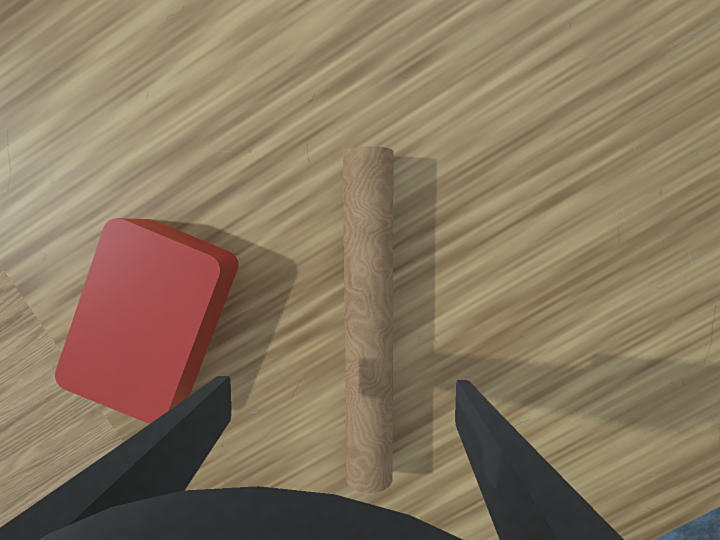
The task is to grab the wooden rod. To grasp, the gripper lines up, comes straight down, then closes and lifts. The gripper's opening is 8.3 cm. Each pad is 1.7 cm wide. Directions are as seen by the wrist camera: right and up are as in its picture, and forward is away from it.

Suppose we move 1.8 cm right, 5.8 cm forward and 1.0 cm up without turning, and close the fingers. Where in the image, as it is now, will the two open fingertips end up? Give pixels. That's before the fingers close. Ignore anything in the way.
(302, 341) and (463, 344)

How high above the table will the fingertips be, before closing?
0.3 cm

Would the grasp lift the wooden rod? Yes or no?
Yes

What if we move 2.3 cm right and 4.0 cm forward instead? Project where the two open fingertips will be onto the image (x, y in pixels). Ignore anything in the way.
(306, 370) and (484, 373)
